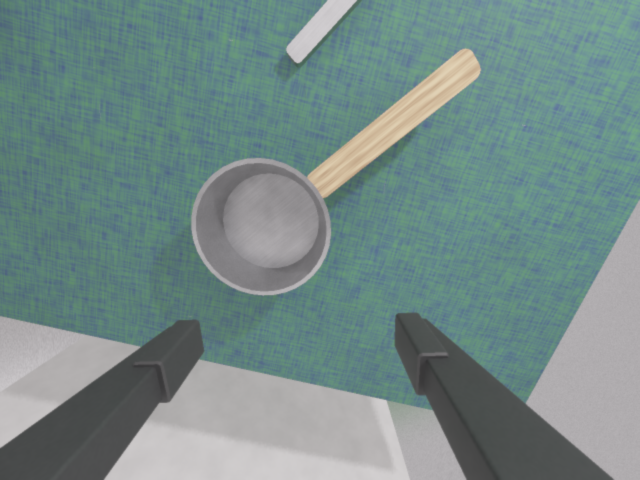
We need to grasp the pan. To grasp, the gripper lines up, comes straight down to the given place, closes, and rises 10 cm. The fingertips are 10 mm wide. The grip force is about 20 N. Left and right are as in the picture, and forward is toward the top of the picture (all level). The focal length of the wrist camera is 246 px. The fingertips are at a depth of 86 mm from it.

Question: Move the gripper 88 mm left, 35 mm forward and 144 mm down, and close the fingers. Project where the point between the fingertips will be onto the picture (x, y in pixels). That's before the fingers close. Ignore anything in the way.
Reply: (212, 200)

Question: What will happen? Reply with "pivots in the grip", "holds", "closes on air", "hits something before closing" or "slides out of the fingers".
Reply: pivots in the grip

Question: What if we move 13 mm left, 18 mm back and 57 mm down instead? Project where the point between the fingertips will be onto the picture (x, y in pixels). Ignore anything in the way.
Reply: (286, 301)

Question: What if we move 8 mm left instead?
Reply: (273, 332)
